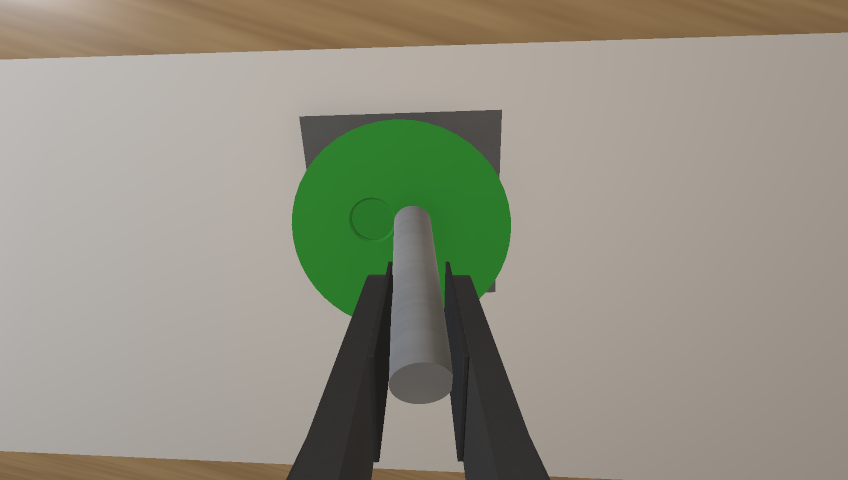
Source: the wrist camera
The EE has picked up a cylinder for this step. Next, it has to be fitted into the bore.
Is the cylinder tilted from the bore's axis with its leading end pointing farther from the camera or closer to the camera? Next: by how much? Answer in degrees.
12 degrees closer
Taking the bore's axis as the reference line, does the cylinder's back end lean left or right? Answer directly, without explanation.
Right
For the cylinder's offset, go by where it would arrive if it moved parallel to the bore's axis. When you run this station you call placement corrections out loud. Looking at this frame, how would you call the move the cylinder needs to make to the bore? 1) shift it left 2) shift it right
1
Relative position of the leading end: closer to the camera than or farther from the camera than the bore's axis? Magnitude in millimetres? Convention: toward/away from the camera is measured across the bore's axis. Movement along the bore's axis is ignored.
4 mm closer
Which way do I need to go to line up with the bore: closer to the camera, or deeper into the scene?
Deeper into the scene.
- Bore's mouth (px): (372,220)
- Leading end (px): (412,222)
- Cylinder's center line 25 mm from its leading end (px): (414,261)
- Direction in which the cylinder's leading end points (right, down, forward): [-0.06, -0.53, 0.85]
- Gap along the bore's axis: 3 mm
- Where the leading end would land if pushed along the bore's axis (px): (412,220)
